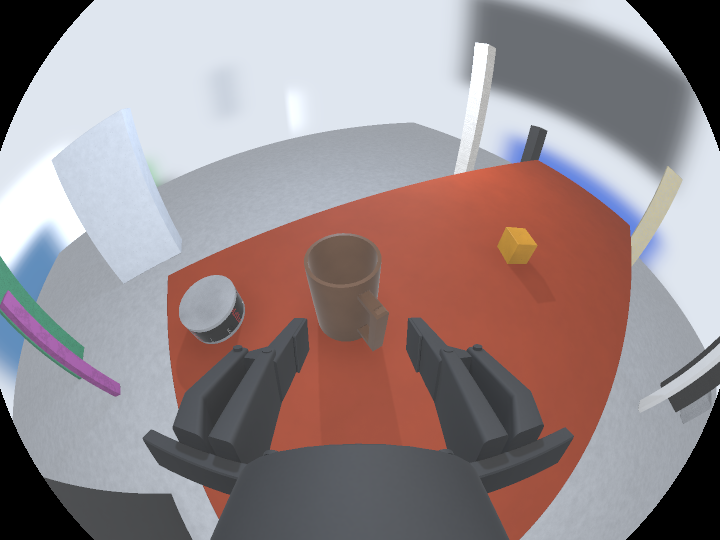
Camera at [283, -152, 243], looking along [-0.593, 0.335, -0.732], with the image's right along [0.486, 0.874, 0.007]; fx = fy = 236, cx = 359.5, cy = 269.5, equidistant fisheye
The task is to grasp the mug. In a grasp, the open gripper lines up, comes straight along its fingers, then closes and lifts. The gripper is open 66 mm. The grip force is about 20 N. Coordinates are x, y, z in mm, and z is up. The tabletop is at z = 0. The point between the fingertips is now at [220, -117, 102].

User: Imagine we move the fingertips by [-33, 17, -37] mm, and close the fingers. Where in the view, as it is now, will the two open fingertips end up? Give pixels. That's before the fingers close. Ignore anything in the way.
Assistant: [319, 316] and [393, 316]

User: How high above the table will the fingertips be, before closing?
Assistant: 66 mm

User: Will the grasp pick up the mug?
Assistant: Yes
